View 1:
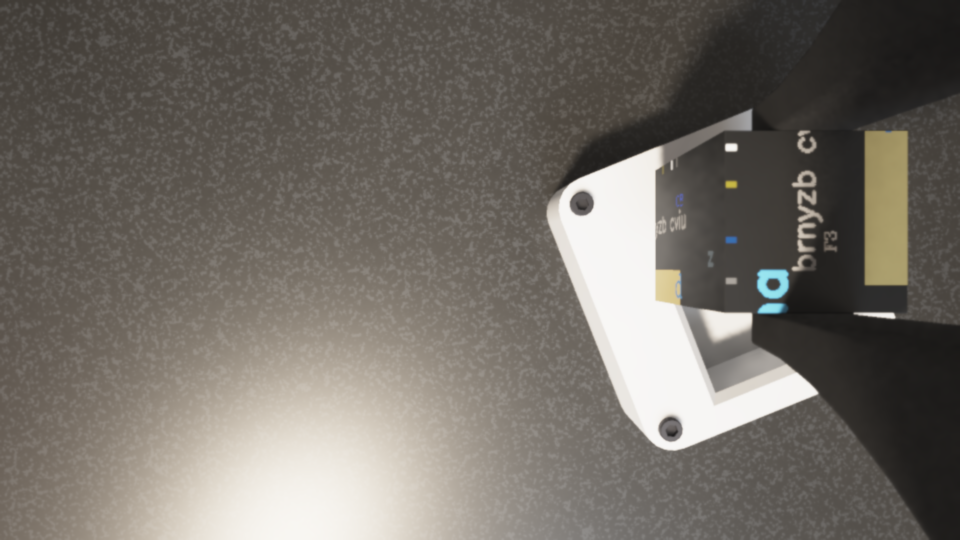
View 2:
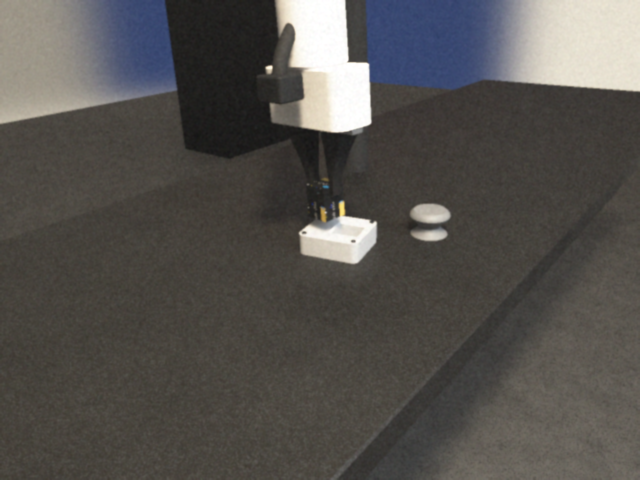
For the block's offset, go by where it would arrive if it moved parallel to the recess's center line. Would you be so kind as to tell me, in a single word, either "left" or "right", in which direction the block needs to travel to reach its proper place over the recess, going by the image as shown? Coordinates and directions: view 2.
right
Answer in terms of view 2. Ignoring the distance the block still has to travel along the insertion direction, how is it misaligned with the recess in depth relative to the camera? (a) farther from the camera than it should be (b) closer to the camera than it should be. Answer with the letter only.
a
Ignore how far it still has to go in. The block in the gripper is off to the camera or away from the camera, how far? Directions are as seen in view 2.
Away from the camera, 3 mm.
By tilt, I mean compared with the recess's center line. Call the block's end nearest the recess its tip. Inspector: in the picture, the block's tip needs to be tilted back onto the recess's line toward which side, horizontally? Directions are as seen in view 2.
Left
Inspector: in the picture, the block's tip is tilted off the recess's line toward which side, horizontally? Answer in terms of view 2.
Right
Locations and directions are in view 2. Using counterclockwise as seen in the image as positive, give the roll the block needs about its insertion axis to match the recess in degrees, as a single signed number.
22.1
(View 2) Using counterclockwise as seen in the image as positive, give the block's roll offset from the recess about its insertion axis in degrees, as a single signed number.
-22.1
